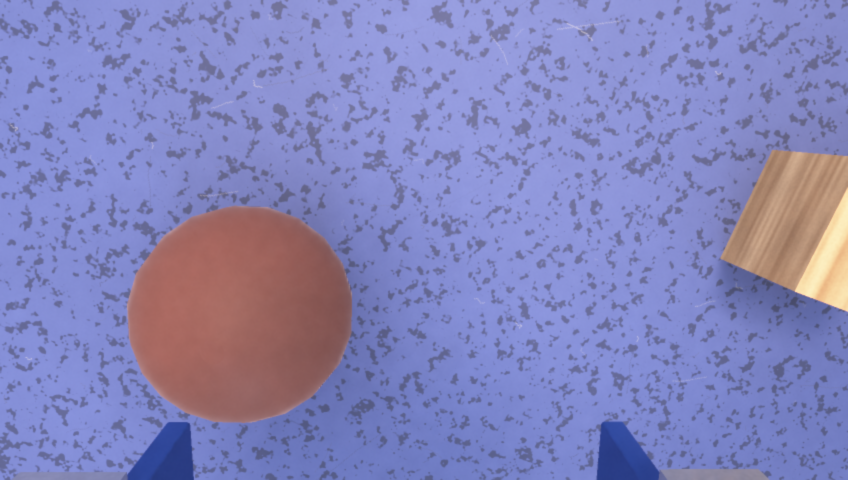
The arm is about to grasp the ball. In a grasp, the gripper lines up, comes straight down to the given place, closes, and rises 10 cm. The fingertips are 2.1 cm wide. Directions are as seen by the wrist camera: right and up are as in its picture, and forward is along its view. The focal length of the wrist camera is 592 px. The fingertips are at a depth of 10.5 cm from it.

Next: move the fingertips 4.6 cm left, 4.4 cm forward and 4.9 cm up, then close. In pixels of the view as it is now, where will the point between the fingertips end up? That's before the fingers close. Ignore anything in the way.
(223, 207)

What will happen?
The fingers miss it, and close on air.
